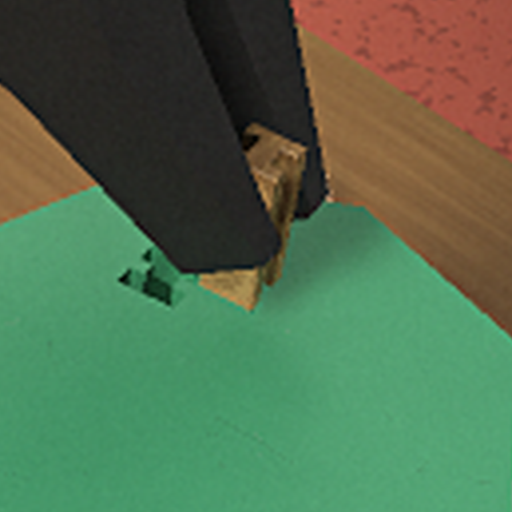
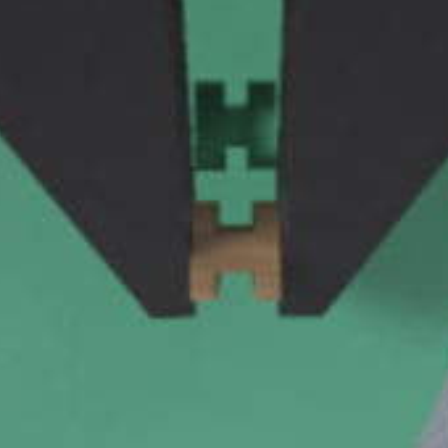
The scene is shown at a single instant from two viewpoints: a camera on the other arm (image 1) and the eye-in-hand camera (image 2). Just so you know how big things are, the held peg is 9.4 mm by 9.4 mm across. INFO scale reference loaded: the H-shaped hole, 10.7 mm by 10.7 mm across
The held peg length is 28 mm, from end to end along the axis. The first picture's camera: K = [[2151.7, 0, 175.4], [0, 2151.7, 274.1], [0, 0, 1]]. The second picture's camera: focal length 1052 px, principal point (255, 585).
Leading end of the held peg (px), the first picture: (239, 282)
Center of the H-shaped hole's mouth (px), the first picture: (162, 275)
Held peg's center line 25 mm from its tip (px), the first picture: (262, 163)
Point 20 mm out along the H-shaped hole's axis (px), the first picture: (171, 181)
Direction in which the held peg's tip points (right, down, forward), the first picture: [-0.11, 0.71, 0.69]
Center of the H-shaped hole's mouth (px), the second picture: (235, 125)
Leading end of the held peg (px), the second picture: (236, 240)
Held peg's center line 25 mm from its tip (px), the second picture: (236, 251)
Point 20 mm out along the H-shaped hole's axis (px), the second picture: (235, 106)
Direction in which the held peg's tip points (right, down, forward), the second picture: [-0.02, -0.35, 0.93]
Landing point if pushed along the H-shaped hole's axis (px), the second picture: (236, 240)
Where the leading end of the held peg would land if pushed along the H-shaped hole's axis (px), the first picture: (236, 311)

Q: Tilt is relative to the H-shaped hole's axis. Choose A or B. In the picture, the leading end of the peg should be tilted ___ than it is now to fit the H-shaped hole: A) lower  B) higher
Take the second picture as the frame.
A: A

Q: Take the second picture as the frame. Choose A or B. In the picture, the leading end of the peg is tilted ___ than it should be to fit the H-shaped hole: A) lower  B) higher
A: B

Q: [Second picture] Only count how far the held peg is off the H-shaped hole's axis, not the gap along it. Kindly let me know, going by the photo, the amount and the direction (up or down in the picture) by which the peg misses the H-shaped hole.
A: Down, 14.0 mm

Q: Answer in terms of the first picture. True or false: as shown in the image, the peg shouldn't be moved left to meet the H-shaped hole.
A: False
